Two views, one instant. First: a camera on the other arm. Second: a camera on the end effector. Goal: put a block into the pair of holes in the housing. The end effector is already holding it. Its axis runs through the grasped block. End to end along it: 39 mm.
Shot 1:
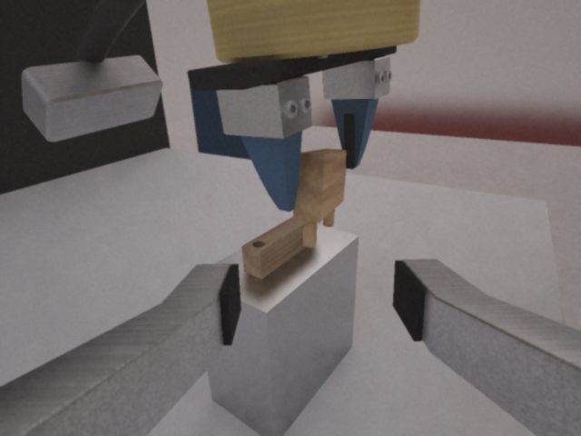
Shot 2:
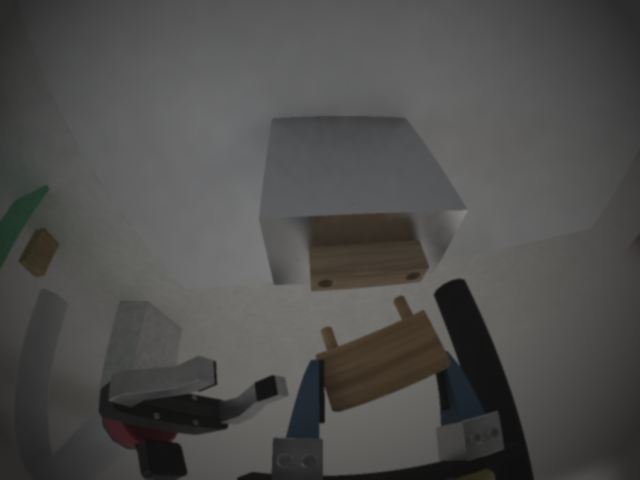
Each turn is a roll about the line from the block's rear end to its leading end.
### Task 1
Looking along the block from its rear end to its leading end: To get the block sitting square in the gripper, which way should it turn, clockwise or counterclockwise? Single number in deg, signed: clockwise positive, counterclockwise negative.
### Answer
18.1
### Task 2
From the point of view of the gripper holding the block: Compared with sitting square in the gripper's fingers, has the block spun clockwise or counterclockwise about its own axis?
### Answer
Counterclockwise
